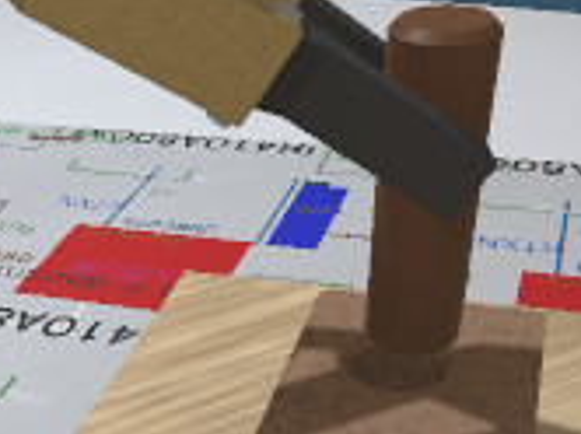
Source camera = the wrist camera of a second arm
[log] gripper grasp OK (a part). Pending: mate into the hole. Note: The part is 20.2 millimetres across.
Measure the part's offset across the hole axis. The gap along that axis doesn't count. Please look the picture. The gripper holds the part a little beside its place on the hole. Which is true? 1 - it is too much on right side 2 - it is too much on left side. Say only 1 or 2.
1

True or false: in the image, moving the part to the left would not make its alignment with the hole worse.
True
